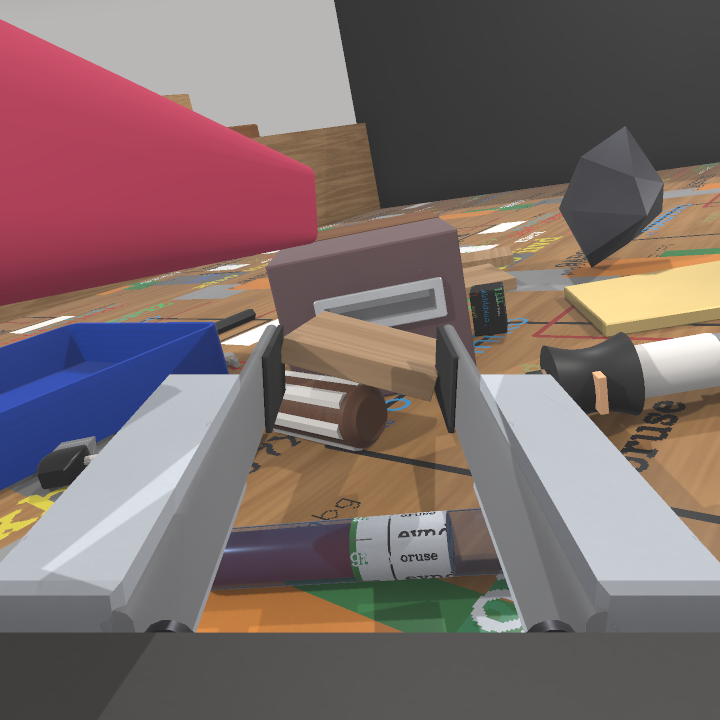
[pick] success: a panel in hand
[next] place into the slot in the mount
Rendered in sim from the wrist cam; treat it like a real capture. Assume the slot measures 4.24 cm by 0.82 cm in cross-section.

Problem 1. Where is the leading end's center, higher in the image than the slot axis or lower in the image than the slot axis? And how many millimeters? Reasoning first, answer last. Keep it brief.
Leading end at (378, 334), slot at (380, 309)
Gap along the axis ≈ 19.0 mm
Pushed straight in, it lands at (376, 321)
Its miss has a component of 12.2 px down in the image
Scale that way ≈ 2.55 px/mm
Offset = 12.2 / 2.55 = 4.8 mm
So: lower, 4.8 mm
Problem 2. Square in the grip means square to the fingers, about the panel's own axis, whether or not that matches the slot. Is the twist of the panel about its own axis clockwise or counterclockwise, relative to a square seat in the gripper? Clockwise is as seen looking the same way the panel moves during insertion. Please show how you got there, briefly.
Across its leading end, its midline runs from (322, 320) to (434, 348)
Square in the fingers, that would run from (320, 333) to (436, 335)
So it's rolled about 13° clockwise
So: clockwise
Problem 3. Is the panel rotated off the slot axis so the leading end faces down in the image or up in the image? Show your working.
Leading end at (378, 334)
50 mm back along its center line: (361, 361)
If it were straight, that would be at (385, 381)
The difference has a component of 18.9 px up in the image
At about 3.42 px/mm, that's 18.9 / 3.42 = 5.5 mm
Its rear end leans asin(5.5 / 50) = 6° that way, so its leading end points down in the image
So: down
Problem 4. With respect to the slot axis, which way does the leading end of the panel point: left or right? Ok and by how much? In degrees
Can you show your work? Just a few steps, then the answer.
Leading end at (378, 334)
50 mm back along its center line: (361, 361)
If it were straight, that would be at (385, 381)
The difference has a component of 23.5 px left
At about 3.6 px/mm, that's 23.5 / 3.6 = 6.5 mm
Its rear end leans asin(6.5 / 50) = 7° that way, so its leading end points right
So: right, 7 degrees
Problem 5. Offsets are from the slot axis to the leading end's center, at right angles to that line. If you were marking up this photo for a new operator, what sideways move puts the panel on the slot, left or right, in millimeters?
Right, 1.6 mm
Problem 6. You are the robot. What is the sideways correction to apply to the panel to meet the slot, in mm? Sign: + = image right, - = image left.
+1.6 mm
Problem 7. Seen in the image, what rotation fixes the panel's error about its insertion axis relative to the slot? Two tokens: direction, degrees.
anticlockwise 24
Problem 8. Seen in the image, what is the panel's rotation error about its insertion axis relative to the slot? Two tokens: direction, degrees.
clockwise 24
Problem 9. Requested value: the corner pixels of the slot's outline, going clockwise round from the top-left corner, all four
(323, 309), (433, 288), (437, 308), (328, 329)
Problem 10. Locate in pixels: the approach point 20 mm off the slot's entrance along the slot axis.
(383, 321)
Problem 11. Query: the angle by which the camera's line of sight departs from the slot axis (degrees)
13 degrees
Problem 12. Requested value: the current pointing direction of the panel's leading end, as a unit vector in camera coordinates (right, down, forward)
[0.12, -0.20, 0.97]
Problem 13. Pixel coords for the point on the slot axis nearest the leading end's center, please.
(382, 321)
